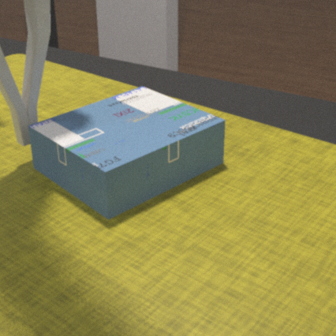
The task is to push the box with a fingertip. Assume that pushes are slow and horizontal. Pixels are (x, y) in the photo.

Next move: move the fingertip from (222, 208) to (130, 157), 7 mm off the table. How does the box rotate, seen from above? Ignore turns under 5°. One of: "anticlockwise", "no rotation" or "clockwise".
no rotation
